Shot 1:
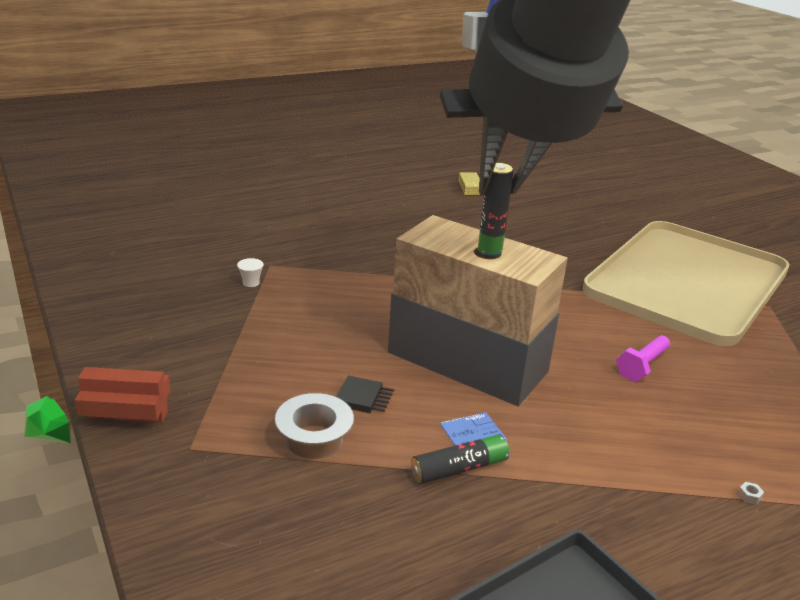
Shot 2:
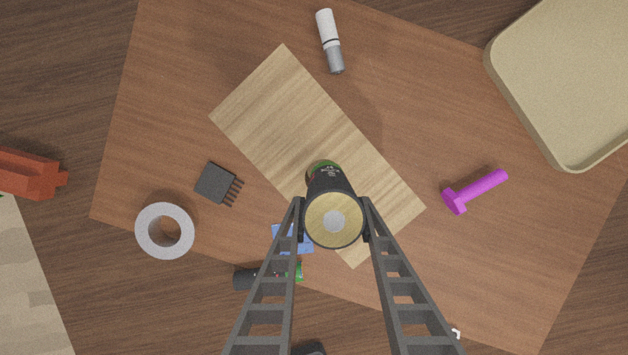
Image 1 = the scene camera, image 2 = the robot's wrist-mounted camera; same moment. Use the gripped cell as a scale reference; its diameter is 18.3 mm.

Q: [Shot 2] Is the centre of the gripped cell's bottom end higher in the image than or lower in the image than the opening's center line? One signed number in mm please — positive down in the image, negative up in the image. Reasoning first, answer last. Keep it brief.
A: Tip at (327, 177), opening at (323, 177)
Gap along the axis ≈ 1.9 mm
Pushed straight in, it lands at (327, 177)
Its miss has a component of 0.7 px up in the image
Scale that way ≈ 1.83 px/mm
Offset = 0.7 / 1.83 = 0.4 mm
Answer: -0.4
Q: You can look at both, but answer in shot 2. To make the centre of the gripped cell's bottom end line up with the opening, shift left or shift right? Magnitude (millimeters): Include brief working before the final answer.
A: Tip at (327, 177), opening at (323, 177)
Gap along the axis ≈ 1.9 mm
Pushed straight in, it lands at (327, 177)
Its miss has a component of 3.4 px right
Scale that way ≈ 1.86 px/mm
Offset = 3.4 / 1.86 = 1.8 mm
Answer: left, 1.8 mm
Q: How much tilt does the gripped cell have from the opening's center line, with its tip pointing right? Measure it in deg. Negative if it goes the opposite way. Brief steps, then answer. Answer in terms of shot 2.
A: Tip at (327, 177)
50 mm back along its center line: (331, 205)
If it were straight, that would be at (333, 200)
The difference has a component of 2.0 px left
At about 2.94 px/mm, that's 2.0 / 2.94 = 0.7 mm
Its tail end leans asin(0.7 / 50) = 1° that way, so its tip points right
Answer: +1
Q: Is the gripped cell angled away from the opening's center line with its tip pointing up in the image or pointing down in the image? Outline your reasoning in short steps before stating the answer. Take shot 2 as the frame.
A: Tip at (327, 177)
50 mm back along its center line: (331, 205)
If it were straight, that would be at (333, 200)
The difference has a component of 4.8 px down in the image
At about 2.86 px/mm, that's 4.8 / 2.86 = 1.7 mm
Its tail end leans asin(1.7 / 50) = 2° that way, so its tip points up in the image
Answer: up
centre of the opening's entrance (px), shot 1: (487, 252)
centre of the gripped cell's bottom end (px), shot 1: (490, 250)
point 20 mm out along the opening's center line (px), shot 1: (490, 228)
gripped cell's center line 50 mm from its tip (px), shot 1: (497, 187)
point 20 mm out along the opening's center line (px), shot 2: (324, 184)
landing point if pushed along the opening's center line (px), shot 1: (489, 252)
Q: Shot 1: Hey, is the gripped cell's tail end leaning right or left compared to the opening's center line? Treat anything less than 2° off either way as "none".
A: none
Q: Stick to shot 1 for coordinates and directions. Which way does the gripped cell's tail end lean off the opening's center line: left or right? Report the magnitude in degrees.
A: 0°
